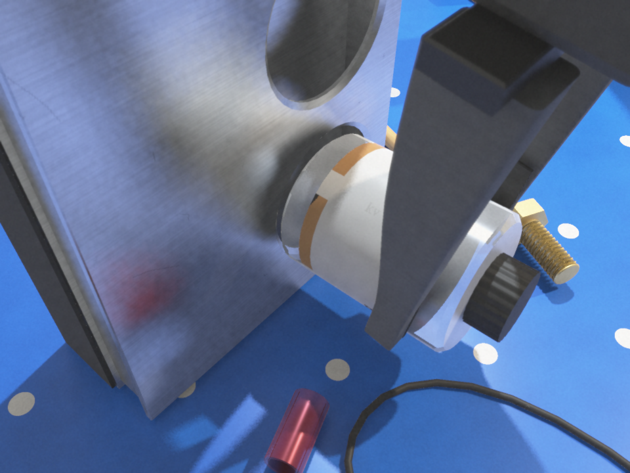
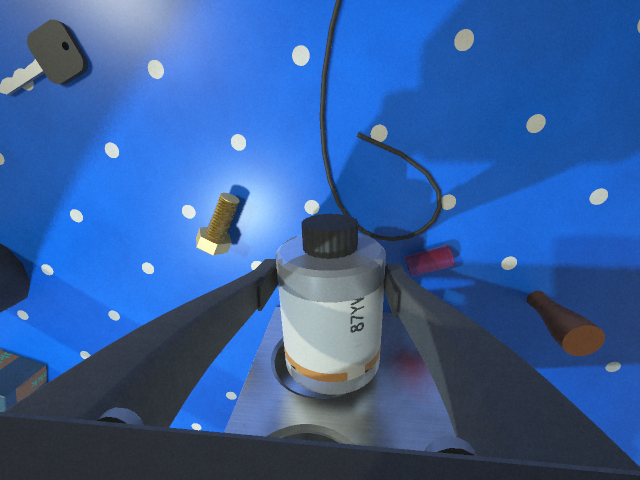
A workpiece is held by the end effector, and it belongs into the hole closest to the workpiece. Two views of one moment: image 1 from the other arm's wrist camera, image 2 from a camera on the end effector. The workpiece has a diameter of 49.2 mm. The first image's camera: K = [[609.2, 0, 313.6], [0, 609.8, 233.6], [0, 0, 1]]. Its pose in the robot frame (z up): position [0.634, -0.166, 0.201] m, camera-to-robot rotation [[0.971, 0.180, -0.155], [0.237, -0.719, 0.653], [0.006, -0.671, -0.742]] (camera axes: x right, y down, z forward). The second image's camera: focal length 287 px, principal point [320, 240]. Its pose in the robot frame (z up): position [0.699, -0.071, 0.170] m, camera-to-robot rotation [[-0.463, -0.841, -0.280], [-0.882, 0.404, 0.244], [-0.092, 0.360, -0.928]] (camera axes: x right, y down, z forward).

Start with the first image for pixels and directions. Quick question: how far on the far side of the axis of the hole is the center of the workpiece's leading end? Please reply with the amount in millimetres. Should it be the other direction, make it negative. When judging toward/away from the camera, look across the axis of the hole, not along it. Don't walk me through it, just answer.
-8.0

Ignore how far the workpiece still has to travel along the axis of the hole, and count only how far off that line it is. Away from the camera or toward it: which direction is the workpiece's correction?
Away from the camera.

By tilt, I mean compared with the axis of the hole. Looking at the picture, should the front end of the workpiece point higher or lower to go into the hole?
higher
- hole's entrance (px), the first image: [326, 190]
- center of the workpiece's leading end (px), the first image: [323, 196]
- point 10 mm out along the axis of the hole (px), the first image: [347, 203]
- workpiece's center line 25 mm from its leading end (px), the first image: [381, 229]
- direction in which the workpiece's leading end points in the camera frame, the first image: [-0.77, -0.47, 0.43]
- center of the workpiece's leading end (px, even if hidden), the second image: [332, 357]
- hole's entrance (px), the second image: [320, 355]
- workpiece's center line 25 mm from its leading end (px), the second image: [331, 318]
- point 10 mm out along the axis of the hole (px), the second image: [320, 341]
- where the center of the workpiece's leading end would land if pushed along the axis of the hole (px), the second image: [332, 363]
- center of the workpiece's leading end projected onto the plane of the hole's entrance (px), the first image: [314, 190]

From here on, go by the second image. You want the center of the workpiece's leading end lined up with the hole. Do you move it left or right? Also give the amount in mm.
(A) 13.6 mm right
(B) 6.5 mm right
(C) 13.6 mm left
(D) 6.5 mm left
D

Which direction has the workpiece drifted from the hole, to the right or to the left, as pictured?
It has drifted to the right.
